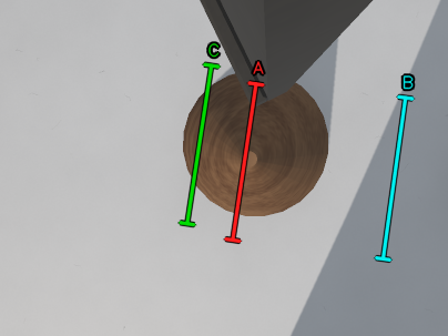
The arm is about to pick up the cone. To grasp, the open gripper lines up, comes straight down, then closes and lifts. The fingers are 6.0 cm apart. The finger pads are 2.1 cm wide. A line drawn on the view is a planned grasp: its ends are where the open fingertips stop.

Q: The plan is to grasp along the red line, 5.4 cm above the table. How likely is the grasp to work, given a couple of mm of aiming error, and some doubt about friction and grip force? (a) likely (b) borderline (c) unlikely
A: a
